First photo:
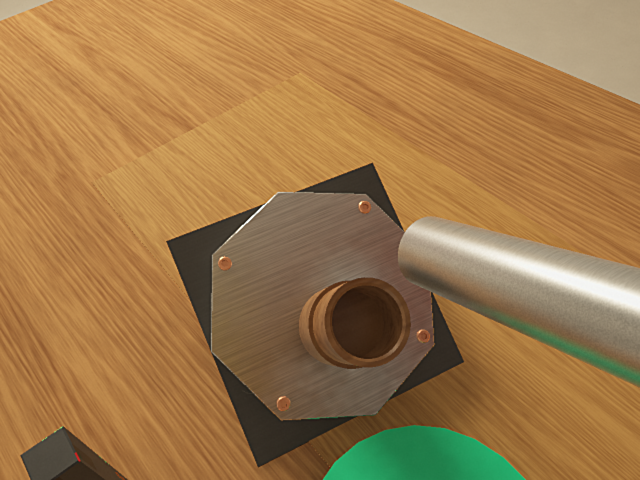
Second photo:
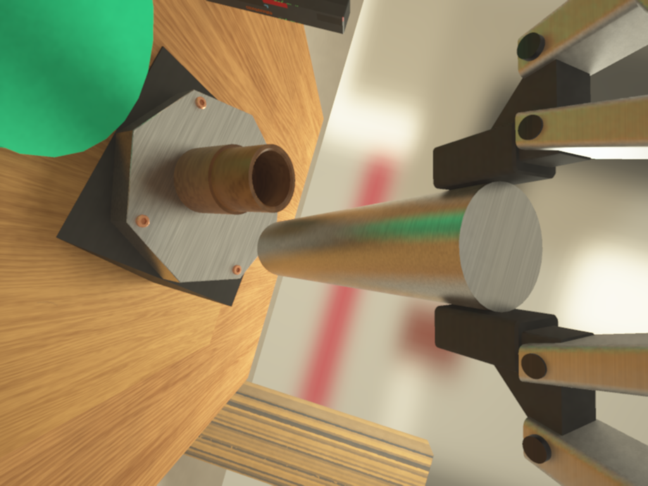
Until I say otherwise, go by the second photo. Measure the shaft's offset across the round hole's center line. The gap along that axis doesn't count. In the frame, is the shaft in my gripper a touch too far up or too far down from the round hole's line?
down
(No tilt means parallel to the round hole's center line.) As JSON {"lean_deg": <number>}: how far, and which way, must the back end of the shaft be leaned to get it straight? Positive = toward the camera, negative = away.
{"lean_deg": -26}
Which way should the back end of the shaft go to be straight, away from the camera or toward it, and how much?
Away from the camera, 26 degrees.
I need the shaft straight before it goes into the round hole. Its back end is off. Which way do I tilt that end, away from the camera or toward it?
Away from the camera.
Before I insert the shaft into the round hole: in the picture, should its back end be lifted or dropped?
Dropped
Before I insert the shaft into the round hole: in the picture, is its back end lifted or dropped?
Lifted
